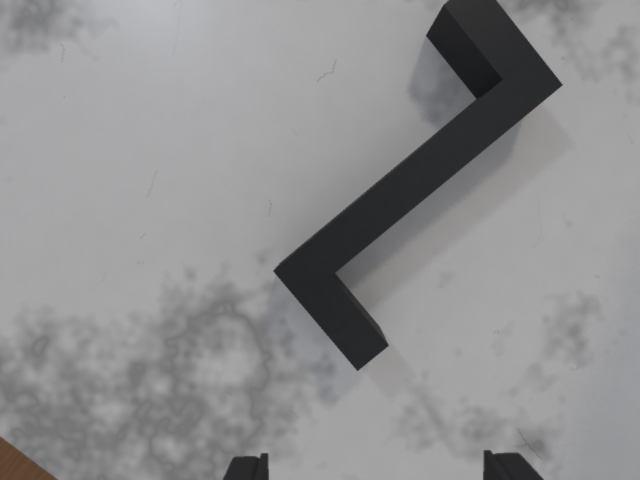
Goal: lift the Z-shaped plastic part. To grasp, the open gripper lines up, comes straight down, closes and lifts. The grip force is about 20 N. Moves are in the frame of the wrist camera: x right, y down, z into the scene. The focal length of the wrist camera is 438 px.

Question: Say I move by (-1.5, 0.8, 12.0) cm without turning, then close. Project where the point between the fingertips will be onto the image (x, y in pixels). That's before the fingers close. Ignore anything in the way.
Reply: (314, 360)

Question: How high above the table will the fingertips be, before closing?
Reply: 0.5 cm

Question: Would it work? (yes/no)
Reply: no
